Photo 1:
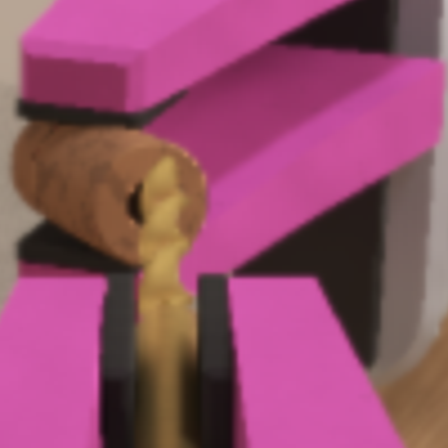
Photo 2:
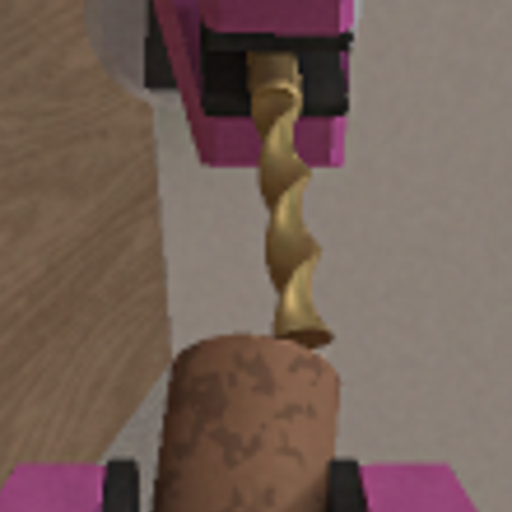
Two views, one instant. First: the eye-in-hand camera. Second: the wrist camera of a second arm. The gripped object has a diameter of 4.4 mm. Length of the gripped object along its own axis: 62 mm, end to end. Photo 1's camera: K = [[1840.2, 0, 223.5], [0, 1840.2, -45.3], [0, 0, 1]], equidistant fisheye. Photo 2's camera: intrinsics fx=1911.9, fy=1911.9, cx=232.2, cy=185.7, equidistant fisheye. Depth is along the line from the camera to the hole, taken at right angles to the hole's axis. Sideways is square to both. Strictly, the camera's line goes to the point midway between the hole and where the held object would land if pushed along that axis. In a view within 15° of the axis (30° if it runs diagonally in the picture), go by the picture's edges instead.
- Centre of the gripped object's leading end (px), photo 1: (165, 178)
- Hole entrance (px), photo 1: (151, 205)
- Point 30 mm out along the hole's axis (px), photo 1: (301, 277)
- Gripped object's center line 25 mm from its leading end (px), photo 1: (166, 283)
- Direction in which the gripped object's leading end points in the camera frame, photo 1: [-0.03, -0.22, 0.98]
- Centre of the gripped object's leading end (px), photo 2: (303, 340)
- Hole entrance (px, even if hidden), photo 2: (256, 374)
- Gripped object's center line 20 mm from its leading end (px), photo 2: (286, 190)
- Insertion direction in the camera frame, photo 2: [-0.11, 0.82, -0.56]
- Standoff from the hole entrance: 3 mm
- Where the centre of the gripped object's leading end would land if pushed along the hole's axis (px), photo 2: (299, 377)
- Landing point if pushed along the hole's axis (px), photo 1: (152, 172)
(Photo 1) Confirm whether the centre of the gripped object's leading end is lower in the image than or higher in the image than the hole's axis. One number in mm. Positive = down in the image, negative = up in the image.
-3
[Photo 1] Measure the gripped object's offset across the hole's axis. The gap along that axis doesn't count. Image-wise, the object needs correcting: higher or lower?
Lower
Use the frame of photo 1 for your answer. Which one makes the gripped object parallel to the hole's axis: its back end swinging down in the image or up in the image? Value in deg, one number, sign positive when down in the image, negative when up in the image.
-18
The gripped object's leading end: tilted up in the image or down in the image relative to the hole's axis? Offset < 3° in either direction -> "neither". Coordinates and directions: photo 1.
Up
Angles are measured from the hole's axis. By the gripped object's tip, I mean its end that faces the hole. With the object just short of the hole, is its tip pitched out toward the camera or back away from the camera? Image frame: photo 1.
Back away from the camera
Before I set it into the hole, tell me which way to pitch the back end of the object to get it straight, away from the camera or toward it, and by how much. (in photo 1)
Away from the camera by 17°
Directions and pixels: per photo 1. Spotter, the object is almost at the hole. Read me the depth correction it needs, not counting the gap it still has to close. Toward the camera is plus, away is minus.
-1 mm
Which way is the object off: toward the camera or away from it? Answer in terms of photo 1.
Toward the camera, 1 mm.
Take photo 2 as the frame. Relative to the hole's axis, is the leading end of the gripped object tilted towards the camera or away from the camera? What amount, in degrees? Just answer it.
24° towards
